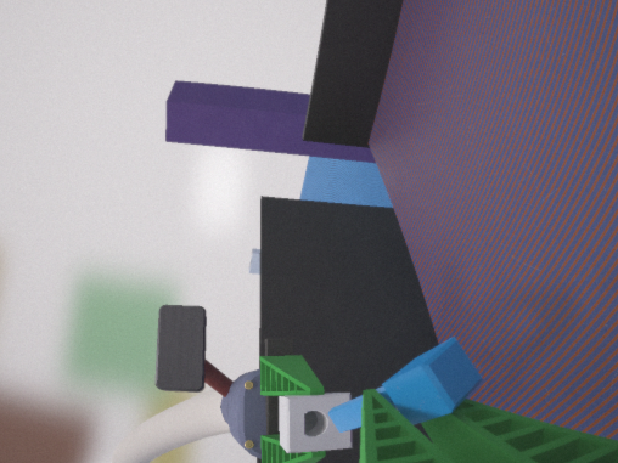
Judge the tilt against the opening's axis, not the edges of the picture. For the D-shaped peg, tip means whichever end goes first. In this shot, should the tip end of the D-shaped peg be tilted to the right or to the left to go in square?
It should be tilted to the right.

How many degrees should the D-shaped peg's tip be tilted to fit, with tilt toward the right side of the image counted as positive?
14°

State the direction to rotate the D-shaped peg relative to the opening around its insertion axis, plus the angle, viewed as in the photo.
clockwise, 28°

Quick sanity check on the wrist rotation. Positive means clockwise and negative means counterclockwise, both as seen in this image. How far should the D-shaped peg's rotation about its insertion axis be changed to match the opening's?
28°

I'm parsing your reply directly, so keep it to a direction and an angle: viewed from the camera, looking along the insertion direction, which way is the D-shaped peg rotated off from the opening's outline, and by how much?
counterclockwise 28°

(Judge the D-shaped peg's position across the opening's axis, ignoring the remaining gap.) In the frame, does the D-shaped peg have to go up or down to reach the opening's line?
It has to go down in the frame.

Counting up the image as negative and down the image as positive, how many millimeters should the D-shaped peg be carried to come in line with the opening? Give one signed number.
+3 mm

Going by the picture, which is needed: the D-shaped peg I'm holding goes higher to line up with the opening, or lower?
lower

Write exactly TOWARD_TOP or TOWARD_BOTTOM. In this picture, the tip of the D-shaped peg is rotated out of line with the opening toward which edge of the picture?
TOWARD_BOTTOM

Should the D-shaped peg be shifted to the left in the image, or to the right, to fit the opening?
It should be shifted to the left.
